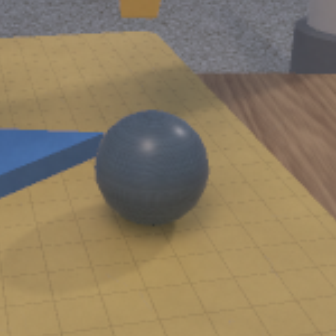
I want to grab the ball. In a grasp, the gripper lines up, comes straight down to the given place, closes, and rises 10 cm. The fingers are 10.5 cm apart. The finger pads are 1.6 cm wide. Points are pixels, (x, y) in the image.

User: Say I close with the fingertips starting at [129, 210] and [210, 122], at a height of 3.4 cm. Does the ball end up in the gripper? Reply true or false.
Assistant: true
